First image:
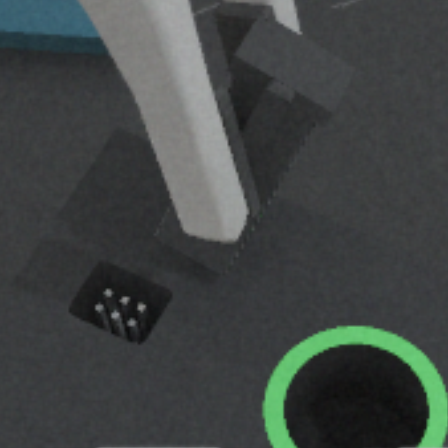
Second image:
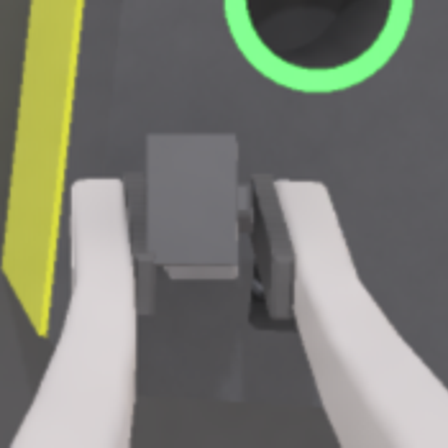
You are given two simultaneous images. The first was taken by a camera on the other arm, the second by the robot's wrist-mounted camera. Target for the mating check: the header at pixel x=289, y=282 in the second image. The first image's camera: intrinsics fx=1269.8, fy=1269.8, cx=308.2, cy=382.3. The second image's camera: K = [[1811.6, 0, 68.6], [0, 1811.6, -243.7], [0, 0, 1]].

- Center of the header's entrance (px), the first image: (120, 302)
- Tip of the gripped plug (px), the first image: (199, 238)
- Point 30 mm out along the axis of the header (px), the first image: (72, 134)
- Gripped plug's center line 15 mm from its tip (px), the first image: (250, 147)
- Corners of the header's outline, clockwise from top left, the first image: (99, 258), (175, 292), (141, 347), (65, 312)
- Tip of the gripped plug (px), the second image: (202, 232)
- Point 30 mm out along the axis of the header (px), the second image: (401, 380)
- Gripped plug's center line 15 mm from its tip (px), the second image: (197, 214)
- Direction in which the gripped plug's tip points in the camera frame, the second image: [0.10, 0.34, 0.93]
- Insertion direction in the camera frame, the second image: [-0.17, 0.03, 0.98]
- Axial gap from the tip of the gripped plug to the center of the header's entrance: 2.0 mm
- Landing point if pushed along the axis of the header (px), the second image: (197, 227)
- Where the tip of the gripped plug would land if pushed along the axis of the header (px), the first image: (201, 248)

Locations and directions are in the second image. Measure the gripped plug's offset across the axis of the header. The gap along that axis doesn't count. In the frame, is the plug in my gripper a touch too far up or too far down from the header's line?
up

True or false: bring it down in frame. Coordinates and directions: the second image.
True

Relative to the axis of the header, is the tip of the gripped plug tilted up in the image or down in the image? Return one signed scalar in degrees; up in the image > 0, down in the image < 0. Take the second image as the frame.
-18

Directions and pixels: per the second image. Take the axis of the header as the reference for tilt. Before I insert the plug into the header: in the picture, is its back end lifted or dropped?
Lifted

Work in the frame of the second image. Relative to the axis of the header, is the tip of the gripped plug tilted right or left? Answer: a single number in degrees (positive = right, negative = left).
15

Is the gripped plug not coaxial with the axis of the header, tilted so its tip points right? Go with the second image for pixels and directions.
Yes

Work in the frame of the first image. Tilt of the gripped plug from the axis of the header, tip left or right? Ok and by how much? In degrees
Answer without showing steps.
24° left

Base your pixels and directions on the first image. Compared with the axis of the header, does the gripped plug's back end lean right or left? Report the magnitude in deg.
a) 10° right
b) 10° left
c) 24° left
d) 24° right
d
